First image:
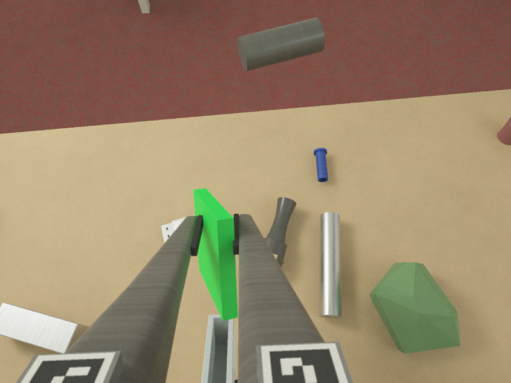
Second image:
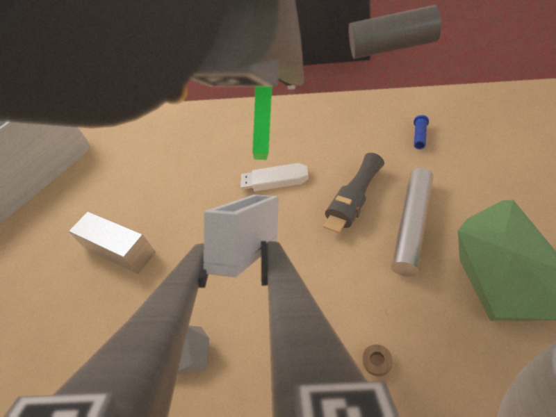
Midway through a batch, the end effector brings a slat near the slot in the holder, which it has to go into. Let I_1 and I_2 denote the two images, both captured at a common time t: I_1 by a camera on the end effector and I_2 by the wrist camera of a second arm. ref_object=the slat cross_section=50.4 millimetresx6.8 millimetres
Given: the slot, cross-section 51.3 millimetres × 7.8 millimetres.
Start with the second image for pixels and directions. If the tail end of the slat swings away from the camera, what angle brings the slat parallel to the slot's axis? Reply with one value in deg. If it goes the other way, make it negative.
-5
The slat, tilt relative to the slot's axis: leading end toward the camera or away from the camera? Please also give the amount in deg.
toward, 5°
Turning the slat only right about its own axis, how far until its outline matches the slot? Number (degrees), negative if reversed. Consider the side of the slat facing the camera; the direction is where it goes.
-17
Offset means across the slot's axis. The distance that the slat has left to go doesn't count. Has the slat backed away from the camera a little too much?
Yes
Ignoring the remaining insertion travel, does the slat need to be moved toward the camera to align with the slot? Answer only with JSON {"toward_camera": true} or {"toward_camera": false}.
{"toward_camera": true}
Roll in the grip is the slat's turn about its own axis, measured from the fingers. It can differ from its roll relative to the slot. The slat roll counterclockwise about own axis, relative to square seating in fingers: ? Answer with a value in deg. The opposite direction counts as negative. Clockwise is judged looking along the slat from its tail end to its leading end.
+17
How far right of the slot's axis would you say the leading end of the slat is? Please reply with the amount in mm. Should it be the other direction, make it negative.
+5.5
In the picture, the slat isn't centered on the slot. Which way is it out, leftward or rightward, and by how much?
Rightward, 5.5 mm
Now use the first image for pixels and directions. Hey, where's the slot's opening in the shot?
x=218, y=355
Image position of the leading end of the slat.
x=216, y=291
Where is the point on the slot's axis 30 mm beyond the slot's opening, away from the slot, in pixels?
x=215, y=299
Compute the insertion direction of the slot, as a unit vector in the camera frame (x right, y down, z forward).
[0.02, 0.94, 0.35]
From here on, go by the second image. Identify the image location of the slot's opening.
x=246, y=202
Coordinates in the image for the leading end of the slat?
x=260, y=156
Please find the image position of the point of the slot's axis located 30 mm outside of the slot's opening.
x=248, y=131
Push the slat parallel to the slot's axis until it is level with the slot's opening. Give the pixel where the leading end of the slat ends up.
x=259, y=196
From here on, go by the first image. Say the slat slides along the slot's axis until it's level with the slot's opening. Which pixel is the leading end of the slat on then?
x=218, y=322
